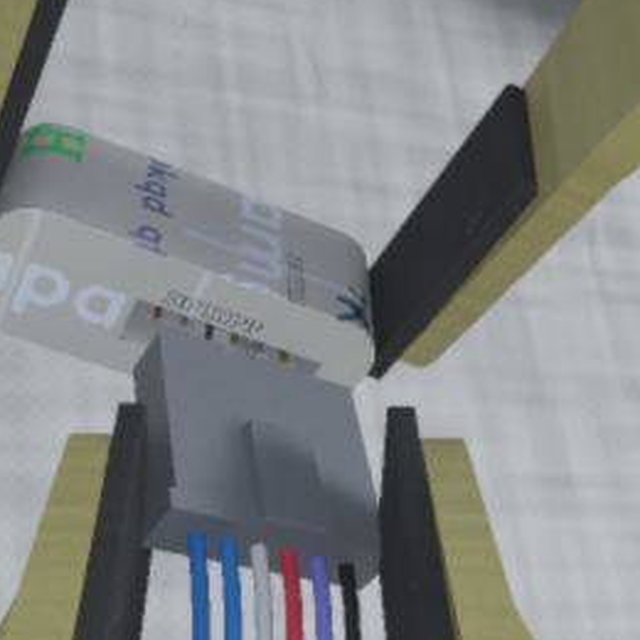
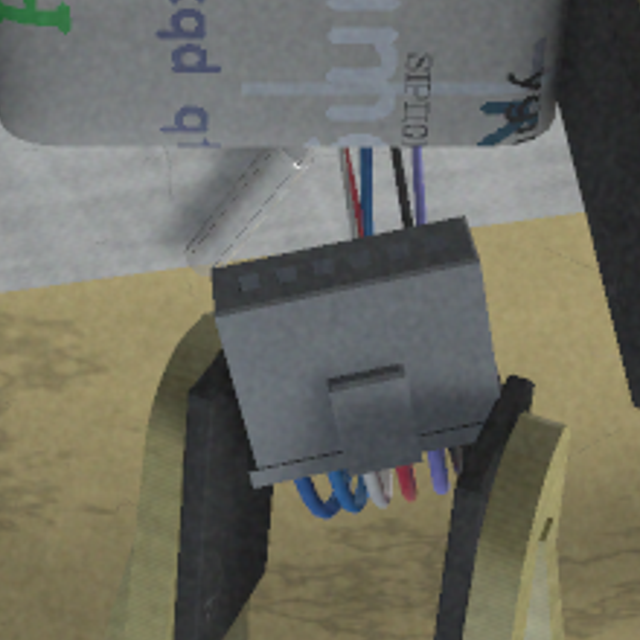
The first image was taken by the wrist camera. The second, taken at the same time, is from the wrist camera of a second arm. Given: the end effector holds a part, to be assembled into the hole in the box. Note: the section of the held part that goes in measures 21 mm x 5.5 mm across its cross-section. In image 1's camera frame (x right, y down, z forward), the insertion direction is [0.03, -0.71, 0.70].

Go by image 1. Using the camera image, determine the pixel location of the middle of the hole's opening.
(221, 350)
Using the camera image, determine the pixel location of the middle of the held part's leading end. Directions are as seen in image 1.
(243, 375)
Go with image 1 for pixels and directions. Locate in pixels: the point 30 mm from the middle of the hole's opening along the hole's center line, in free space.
(208, 572)
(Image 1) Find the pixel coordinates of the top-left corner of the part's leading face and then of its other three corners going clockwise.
(158, 328), (350, 384), (319, 417), (132, 366)
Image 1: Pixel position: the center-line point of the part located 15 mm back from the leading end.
(265, 504)
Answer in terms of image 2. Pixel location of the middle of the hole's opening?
(348, 78)
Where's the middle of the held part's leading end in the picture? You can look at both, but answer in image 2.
(342, 262)
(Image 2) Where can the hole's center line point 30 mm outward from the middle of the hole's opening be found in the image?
(340, 359)
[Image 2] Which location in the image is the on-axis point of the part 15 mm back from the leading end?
(370, 393)
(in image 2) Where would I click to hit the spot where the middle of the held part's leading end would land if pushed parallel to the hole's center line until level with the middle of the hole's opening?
(345, 137)
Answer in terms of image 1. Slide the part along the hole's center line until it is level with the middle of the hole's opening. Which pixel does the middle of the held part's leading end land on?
(246, 296)
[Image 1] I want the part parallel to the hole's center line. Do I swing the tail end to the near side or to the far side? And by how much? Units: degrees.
near side, 6°
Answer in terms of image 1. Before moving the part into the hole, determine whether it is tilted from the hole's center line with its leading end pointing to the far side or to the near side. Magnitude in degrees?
near side, 6°
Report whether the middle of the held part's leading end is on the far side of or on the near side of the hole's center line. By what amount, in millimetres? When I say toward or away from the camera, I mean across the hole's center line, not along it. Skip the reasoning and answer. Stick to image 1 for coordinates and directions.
near side, 8 mm
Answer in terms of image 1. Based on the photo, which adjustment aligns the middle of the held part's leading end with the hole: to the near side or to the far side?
far side
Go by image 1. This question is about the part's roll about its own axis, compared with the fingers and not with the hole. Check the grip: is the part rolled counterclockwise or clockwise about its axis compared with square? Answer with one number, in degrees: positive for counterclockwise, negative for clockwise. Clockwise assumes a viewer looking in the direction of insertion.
-30
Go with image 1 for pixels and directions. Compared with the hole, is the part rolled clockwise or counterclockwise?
clockwise
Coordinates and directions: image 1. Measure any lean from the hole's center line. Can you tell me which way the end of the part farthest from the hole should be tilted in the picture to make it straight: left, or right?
Left
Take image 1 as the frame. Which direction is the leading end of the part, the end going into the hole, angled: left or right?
left
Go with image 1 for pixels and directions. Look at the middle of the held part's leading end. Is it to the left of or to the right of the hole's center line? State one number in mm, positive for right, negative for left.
2
